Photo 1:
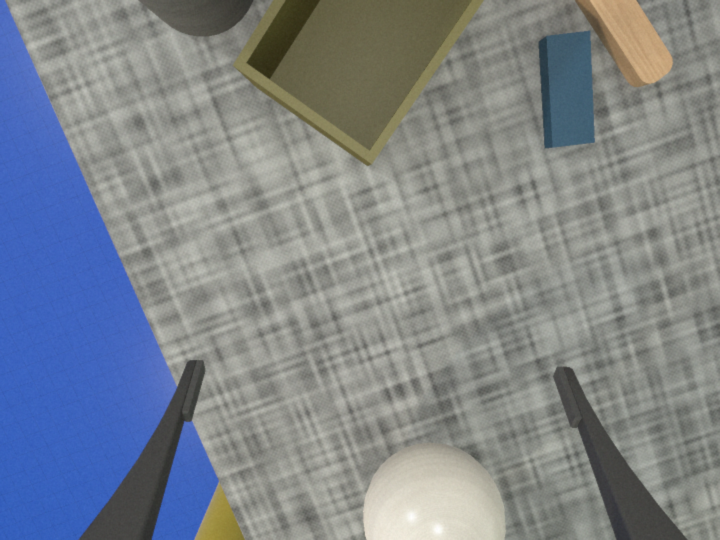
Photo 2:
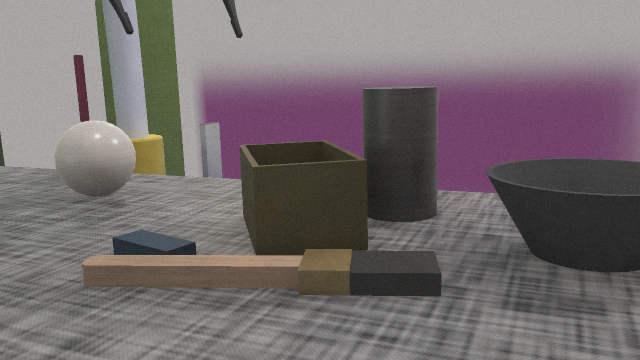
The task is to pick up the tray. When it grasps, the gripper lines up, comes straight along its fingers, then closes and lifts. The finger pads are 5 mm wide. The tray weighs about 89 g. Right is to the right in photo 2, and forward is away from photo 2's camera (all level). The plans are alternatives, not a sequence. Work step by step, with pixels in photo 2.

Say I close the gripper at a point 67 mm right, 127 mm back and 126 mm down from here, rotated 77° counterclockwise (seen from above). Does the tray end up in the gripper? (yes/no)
Open fingertips: (232, 206) and (302, 238)
Their height above the table: 19 mm
Way in: clear.
The fingers overlap it by 31 mm from their tips.
They meet a corner or a slope.
That's too steep for friction to hold.
Answer: no

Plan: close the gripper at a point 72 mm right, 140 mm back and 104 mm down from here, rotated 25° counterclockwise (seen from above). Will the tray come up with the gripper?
Open fingertips: (226, 211) and (296, 177)
Their height above the table: 40 mm
Way in: clear.
The fingers overlap it by 21 mm from their tips.
Width at the pads: 22 mm
Once gripped, the pads press on it about 20° from head-on.
Weight: about 89 g
Center of mass: (297, 199)
The pads can hold that.
Answer: Yes

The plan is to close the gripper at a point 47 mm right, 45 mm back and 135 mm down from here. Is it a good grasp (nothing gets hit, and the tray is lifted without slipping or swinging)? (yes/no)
Open fingertips: (193, 218) and (294, 195)
Their height above the table: 9 mm
Way in: clear.
The fingers overlap it by 16 mm from their tips.
They meet a corner or a slope.
That's too steep for friction to hold.
Answer: no

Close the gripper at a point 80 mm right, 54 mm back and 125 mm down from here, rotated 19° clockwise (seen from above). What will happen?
Open fingertips: (226, 203) and (345, 188)
Their height above the table: 19 mm
Way in: clear.
The fingers overlap it by 45 mm from their tips.
Width at the pads: 73 mm
Once gripped, the pads press on it about 15° from head-on.
Weight: about 89 g
Center of mass: (297, 199)
The pads can hold that.
Answer: It's held firmly, and lifts cleanly.

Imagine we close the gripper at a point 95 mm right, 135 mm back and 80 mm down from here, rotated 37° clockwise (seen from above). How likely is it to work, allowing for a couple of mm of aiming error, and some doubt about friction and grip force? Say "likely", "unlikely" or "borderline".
Open fingertips: (222, 154) and (383, 146)
Their height above the table: 64 mm
Way in: clear.
Between the pads: nothing. They close 7 mm short of it.
Answer: unlikely
